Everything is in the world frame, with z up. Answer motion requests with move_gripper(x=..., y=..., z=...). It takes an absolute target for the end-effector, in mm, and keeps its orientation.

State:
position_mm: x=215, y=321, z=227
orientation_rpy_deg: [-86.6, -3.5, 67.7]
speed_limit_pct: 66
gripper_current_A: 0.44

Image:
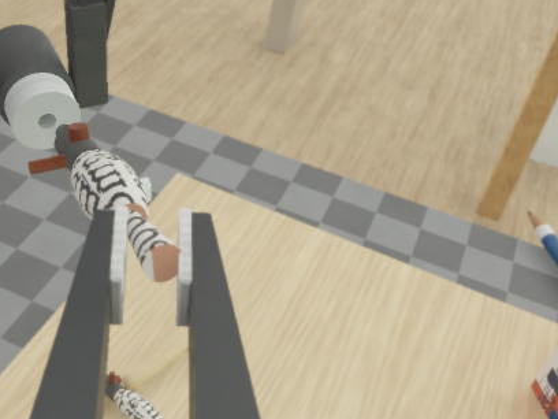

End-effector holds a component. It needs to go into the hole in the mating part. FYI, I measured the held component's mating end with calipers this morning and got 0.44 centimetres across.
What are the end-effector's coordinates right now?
x=215, y=321, z=227
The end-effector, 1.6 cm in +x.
move_gripper(x=231, y=321, z=227)
